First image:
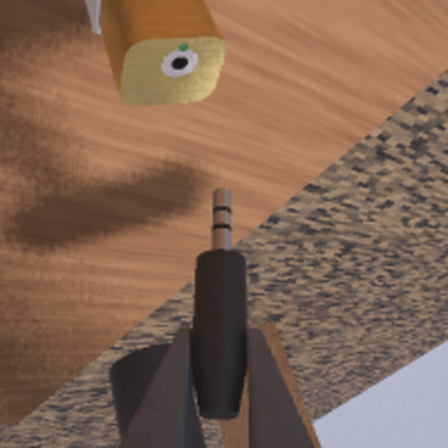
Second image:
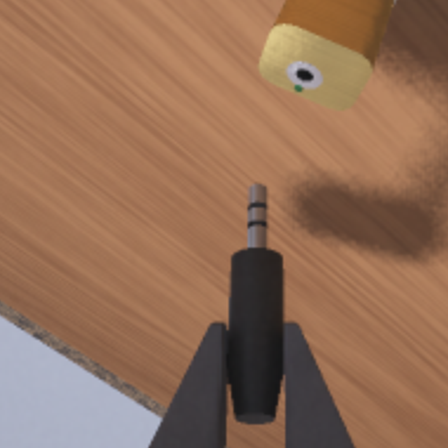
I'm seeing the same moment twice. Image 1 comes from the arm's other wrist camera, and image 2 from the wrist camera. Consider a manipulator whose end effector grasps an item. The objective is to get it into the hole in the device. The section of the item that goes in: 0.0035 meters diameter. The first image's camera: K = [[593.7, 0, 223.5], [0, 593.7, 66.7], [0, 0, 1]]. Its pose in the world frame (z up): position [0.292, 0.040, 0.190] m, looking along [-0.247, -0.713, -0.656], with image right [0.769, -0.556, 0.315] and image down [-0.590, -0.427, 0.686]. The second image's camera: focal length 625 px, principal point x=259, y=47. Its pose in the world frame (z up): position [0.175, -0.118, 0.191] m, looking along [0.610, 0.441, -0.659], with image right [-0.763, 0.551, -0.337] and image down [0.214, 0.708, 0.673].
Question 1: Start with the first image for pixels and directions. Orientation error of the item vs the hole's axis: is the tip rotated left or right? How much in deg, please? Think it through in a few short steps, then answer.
Tip at x=222, y=191
30 mm back along its center line: x=219, y=359
If it were straight, that would be at x=282, y=349
The difference has a component of 62.2 px left
At about 6.51 px/mm, that's 62.2 / 6.51 = 9.6 mm
Its tail end leans asin(9.6 / 30) = 19° that way, so its tip points right
Answer: right, 19 degrees
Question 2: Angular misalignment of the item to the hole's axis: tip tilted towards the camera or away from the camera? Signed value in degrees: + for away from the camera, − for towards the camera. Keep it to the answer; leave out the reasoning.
4
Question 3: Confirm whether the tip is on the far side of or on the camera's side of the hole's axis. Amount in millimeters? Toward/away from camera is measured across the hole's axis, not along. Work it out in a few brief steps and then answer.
The first image: tip at x=222, y=191, hole at x=179, y=63
The second image: tip at x=258, y=186, hole at x=304, y=75
Let g be the gap along the axis, d the offset away from the first image's camera, and s the offset to the right in the first image
s ≈ -1.3 mm
In the first image it looks 25.4 mm out along the axis: 0.73 g + 0.68 d = 25.4
In the second image it looks 22.0 mm out along the axis: 0.76 g - 0.6 d + 0.26 s = 22.0
Solving: g = 31.9 mm, d = 3.1 mm
Answer: far side, 3.1 mm
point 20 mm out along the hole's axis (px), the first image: x=206, y=131
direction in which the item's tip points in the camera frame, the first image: [0.01, -0.72, 0.70]
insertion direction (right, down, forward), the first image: [-0.32, -0.69, 0.66]
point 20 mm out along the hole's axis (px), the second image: x=275, y=145
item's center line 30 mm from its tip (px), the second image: x=255, y=361
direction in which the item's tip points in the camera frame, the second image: [0.01, -0.72, 0.70]
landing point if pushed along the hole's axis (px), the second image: x=308, y=65
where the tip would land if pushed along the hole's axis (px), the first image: x=177, y=74
